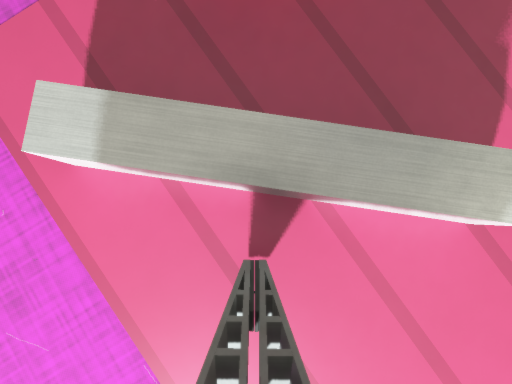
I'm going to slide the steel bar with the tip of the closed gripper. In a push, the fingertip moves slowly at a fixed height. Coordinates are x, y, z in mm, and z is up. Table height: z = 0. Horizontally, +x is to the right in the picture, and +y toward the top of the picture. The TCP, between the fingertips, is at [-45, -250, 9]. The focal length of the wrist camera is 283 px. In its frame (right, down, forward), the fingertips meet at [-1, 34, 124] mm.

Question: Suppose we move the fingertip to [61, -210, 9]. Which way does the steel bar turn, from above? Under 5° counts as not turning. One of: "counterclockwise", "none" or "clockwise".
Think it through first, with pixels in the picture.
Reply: The push goes from [254, 269] to [492, 179].
In the picture, it goes mostly right.
The center of mass is at [277, 160].
The push's line passes below the center of mass.
Pushing right, below the center of mass, turns it counterclockwise.
Answer: counterclockwise
